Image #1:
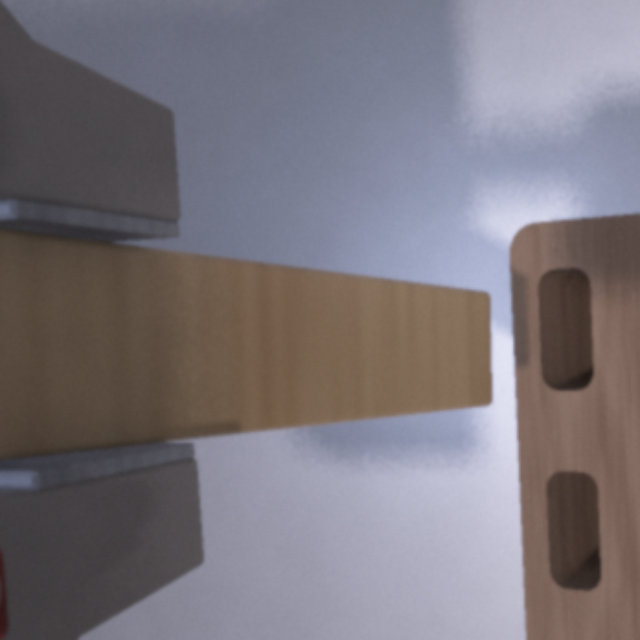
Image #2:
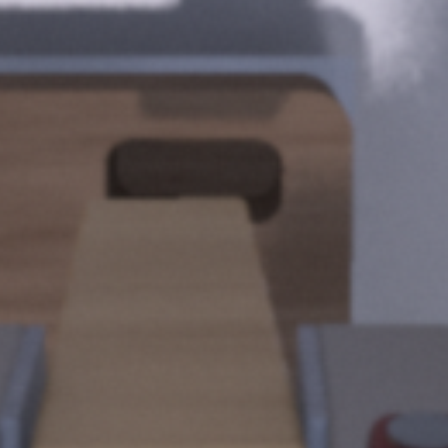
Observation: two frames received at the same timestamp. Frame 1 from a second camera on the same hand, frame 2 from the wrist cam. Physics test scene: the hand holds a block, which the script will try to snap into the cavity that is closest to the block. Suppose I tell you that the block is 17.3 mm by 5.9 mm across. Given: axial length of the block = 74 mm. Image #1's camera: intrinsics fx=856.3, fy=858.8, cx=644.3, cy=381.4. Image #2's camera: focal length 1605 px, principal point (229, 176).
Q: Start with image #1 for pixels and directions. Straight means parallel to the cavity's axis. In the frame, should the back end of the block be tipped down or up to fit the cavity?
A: down
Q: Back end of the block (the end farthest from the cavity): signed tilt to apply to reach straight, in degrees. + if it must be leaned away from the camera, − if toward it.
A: 2°
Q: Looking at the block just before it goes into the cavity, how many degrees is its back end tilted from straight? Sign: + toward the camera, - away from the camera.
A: +2°
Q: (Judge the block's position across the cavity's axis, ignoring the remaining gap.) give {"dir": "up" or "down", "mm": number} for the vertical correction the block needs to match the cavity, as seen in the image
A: {"dir": "up", "mm": 2.4}
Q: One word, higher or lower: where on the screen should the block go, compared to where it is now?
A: higher
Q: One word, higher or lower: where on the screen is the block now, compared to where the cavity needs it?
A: lower
